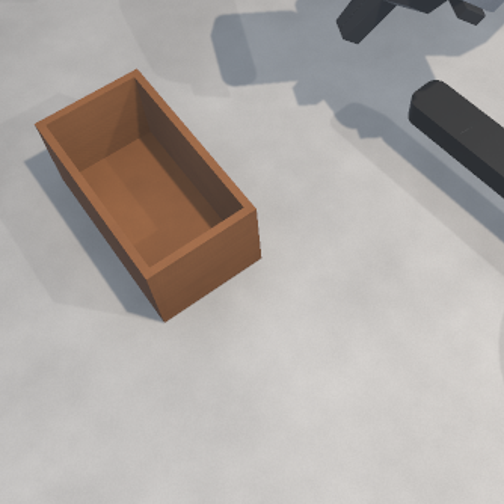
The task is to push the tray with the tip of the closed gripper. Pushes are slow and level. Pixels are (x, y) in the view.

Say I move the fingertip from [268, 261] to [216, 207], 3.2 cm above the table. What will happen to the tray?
It slides, and turns counterclockwise by about 10° (seen from above).
